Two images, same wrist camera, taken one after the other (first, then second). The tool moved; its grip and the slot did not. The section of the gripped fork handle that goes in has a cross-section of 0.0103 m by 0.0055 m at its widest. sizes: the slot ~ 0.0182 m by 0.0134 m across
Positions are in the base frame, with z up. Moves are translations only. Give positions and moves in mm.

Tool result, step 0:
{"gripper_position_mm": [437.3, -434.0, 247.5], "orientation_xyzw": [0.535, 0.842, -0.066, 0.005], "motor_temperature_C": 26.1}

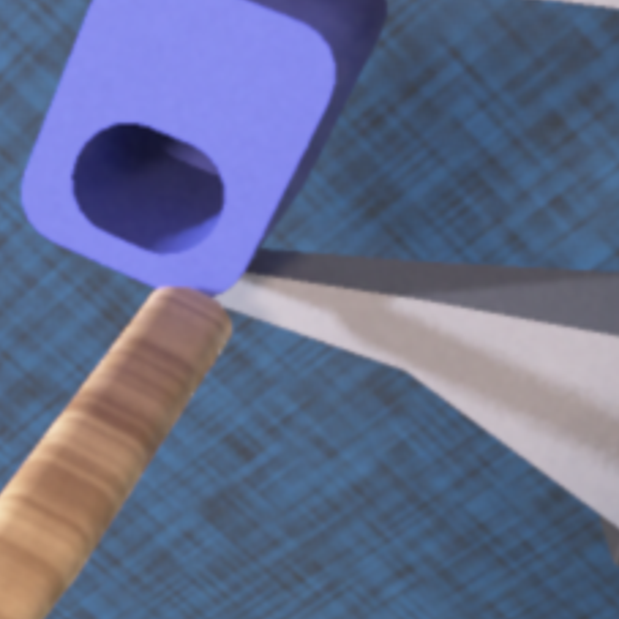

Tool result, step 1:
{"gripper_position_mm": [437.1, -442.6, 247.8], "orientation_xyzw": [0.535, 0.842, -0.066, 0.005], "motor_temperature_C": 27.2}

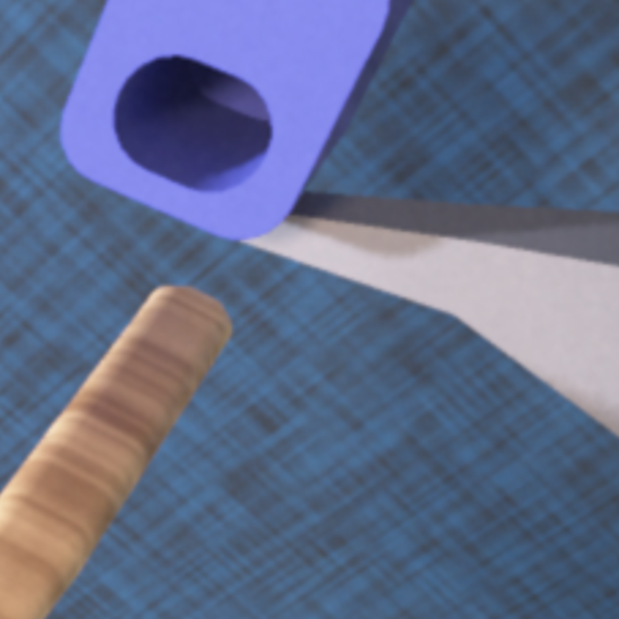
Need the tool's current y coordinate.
-442.6 mm

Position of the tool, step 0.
[437.3, -434.0, 247.5]
